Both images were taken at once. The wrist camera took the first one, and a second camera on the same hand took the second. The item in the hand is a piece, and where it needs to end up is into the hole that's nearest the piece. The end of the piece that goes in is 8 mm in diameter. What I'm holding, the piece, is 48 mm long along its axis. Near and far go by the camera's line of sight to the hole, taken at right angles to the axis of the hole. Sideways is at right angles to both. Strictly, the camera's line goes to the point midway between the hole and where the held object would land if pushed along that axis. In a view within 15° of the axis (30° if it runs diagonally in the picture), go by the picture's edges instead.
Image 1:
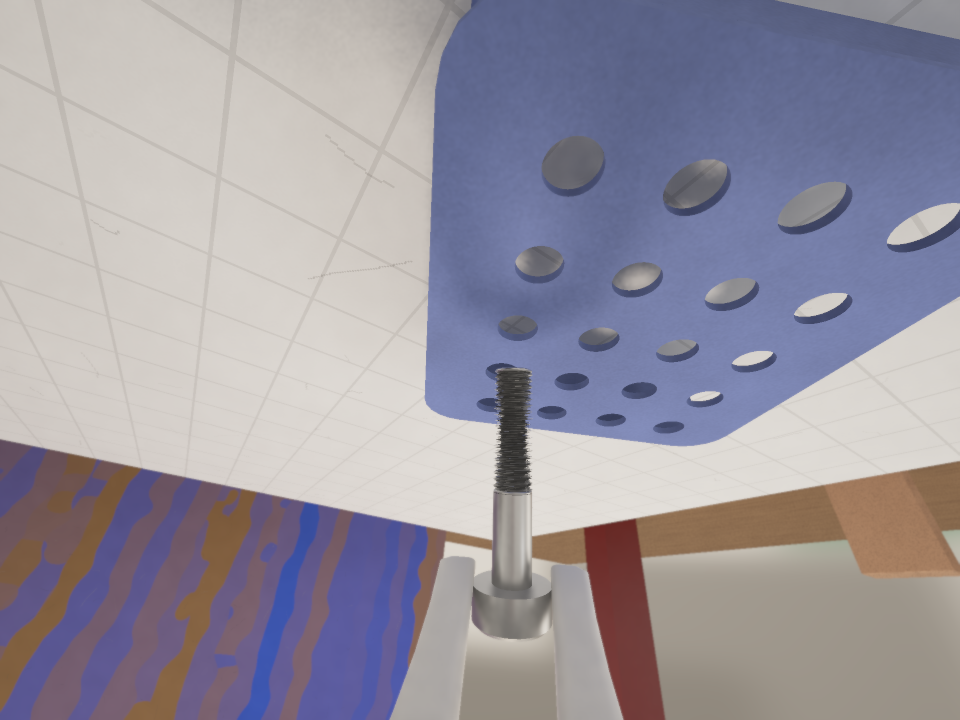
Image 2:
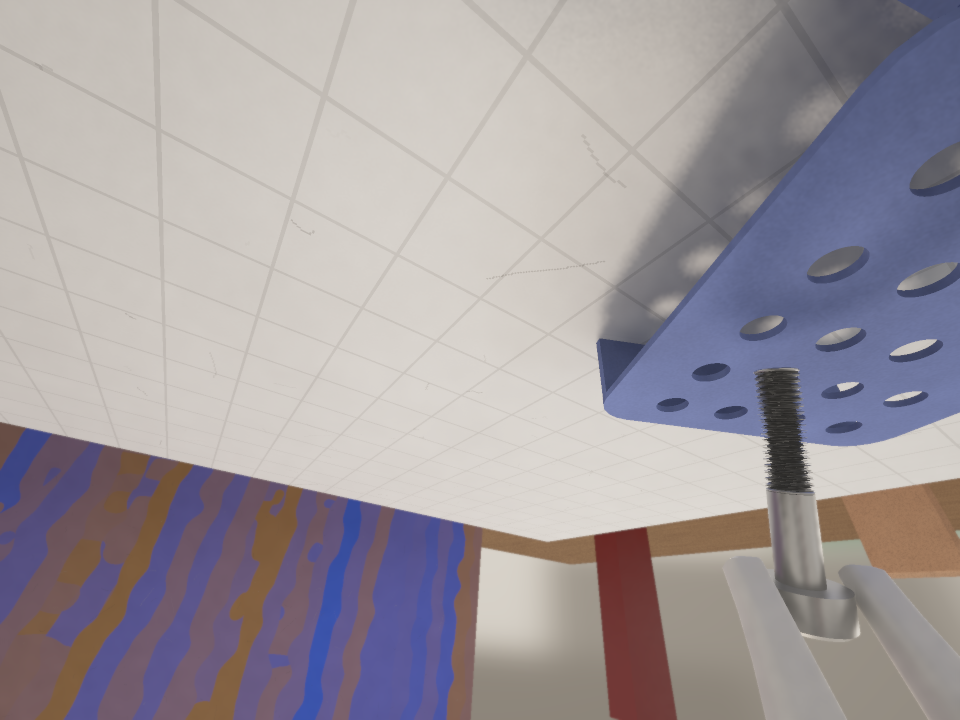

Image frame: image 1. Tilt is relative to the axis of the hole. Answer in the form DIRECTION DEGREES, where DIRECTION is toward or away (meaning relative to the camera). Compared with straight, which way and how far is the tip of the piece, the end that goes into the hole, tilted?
toward 24
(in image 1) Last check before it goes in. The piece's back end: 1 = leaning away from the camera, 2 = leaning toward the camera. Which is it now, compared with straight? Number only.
1
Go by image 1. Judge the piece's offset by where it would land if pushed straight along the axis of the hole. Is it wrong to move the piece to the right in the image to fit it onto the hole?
No
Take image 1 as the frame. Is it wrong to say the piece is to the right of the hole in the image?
Yes
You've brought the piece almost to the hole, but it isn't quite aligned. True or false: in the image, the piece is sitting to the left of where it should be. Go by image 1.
True
